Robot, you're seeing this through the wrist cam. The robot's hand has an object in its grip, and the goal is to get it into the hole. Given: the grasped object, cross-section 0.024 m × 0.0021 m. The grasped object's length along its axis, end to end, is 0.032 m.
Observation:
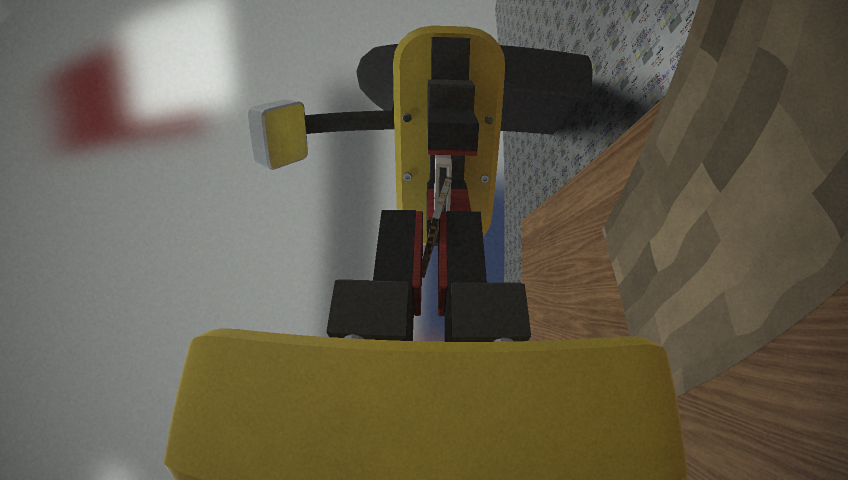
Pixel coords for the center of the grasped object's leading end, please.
[442, 204]

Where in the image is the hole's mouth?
[442, 197]

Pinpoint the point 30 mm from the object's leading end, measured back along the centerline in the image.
[429, 246]

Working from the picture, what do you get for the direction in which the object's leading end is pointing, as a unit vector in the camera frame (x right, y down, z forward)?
[0.18, -0.55, 0.82]

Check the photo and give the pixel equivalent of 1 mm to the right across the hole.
2.5

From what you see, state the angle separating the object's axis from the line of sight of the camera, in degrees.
28°

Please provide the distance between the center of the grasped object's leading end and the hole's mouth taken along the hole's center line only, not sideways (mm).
2.1 mm

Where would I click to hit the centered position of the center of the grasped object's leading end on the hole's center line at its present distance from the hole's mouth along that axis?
[442, 199]

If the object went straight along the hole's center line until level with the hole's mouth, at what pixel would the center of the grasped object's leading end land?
[442, 201]

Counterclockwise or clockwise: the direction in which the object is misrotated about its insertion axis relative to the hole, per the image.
clockwise

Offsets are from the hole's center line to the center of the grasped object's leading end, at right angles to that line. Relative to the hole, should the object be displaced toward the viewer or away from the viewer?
Toward the viewer

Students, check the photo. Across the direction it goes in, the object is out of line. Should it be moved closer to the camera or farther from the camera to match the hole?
Closer

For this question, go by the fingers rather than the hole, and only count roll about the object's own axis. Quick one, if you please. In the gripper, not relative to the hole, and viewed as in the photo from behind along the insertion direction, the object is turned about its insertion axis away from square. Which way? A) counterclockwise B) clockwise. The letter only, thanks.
B

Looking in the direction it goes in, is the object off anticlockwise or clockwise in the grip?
clockwise

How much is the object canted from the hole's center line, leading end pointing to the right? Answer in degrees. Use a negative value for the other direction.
9

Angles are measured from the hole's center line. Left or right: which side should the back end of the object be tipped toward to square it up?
Right
